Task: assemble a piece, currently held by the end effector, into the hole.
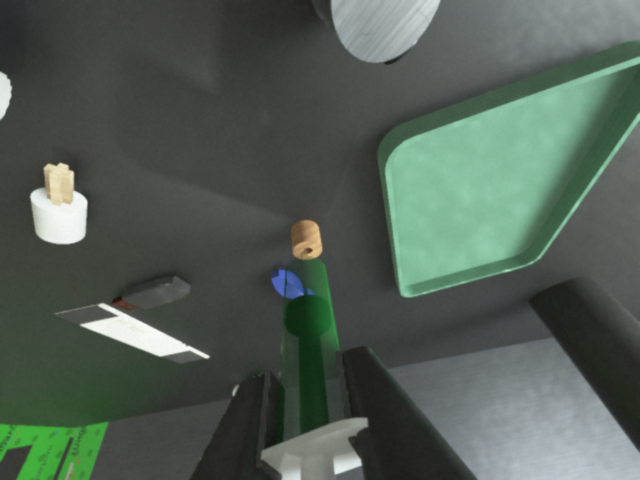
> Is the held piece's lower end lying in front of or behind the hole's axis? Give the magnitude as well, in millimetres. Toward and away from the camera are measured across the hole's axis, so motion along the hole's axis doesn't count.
Behind, 0.6 mm

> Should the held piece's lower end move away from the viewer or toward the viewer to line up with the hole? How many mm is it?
Toward, 0.6 mm

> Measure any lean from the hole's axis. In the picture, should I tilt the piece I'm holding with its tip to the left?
Yes

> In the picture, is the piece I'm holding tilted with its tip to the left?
No

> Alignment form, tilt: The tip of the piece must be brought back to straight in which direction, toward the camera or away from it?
The tip must be brought back 19° toward the camera.
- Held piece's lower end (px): [304, 253]
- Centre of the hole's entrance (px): [307, 250]
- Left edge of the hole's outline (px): [302, 251]
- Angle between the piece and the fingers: 0°
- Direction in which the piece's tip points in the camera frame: [-0.10, -0.50, 0.86]

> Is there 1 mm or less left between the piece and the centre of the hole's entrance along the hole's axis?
Yes
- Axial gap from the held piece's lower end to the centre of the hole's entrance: 0.7 mm
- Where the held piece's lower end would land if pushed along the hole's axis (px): [304, 251]
